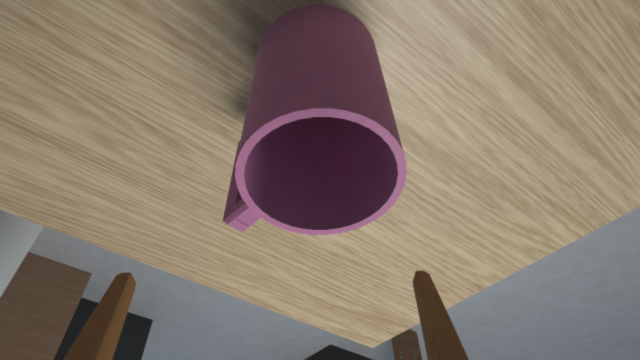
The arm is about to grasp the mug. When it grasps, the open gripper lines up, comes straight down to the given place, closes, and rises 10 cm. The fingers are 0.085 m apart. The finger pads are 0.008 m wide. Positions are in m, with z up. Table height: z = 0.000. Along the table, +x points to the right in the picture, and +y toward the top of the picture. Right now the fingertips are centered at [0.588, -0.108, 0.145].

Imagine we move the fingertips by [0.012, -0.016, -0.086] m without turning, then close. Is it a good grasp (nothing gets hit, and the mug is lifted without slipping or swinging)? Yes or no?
Yes

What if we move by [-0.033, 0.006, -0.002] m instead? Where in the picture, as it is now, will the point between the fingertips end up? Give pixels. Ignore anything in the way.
[163, 260]

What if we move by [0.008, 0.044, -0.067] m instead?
[298, 41]

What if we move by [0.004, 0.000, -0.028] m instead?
[292, 209]

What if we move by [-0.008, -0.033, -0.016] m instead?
[262, 292]
